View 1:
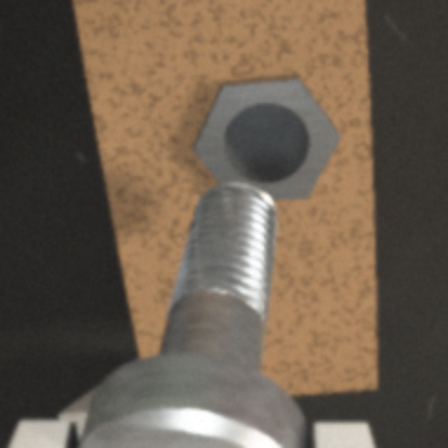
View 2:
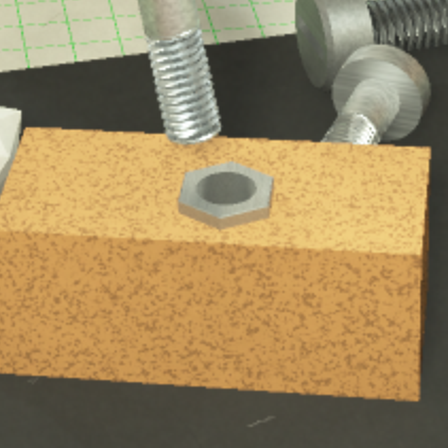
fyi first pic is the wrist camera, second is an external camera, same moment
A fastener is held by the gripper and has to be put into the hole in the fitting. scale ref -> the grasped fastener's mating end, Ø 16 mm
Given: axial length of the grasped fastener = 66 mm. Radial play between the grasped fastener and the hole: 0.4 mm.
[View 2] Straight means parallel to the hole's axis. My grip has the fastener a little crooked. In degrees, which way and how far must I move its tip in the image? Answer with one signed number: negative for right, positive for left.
9°

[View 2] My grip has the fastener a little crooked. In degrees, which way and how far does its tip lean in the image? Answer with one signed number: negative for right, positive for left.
-9°

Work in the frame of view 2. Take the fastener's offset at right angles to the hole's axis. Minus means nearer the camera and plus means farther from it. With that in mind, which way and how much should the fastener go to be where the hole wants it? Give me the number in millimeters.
-8.0 mm

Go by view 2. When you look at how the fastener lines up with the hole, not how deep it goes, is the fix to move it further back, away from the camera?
No

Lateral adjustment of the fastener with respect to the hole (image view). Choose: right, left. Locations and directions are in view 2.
Right

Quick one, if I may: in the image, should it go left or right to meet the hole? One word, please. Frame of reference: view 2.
right

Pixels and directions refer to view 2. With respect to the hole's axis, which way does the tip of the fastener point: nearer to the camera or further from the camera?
nearer

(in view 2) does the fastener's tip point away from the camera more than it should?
no
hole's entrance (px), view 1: [266, 143]
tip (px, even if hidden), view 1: [236, 215]
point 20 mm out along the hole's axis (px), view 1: [269, 176]
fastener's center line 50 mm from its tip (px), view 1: [201, 409]
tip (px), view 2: [194, 133]
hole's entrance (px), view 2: [226, 188]
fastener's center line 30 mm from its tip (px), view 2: [173, 34]
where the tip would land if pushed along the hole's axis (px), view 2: [195, 173]
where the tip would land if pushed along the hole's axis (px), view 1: [236, 191]

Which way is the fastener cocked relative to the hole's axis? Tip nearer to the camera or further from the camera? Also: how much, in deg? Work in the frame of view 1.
nearer, 11 degrees

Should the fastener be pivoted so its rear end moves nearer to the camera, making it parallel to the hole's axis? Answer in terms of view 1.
yes

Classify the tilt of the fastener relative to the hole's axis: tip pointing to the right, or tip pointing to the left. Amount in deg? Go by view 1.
right, 6 degrees

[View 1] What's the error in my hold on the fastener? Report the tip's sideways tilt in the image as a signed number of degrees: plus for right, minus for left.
6°
